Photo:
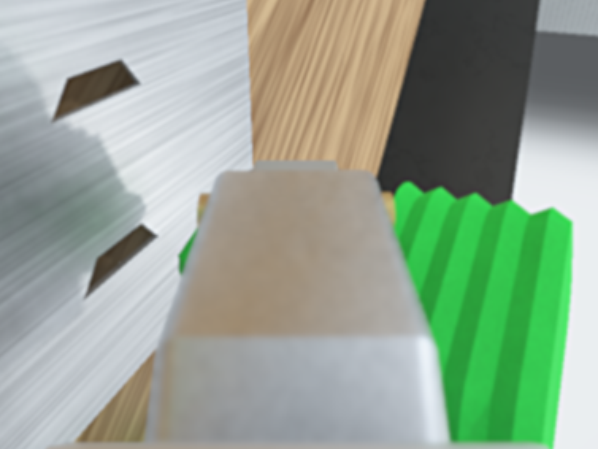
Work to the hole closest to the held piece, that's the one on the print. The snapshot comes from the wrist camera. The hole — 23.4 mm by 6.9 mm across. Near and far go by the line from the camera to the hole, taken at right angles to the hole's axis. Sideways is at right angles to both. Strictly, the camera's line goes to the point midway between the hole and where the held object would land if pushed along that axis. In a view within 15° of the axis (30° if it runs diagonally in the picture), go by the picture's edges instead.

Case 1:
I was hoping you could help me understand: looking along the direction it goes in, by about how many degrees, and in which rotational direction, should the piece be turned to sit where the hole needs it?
24° clockwise
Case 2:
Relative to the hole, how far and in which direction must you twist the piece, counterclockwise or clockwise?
Twist it 24° clockwise.
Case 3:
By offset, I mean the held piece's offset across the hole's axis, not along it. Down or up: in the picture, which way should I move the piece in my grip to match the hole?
down
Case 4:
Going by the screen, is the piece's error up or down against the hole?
The error is up on the screen.
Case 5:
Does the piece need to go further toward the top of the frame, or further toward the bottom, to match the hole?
Further toward the bottom
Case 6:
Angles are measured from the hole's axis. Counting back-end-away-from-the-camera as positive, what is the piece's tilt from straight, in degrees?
-10 degrees
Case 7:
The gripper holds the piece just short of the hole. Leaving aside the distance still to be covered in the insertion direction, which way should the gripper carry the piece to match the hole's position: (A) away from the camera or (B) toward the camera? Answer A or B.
B
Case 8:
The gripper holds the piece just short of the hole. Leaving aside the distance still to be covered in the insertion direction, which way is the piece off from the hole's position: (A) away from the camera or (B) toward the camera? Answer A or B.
A
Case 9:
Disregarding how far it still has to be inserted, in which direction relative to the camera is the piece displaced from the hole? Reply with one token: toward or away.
away
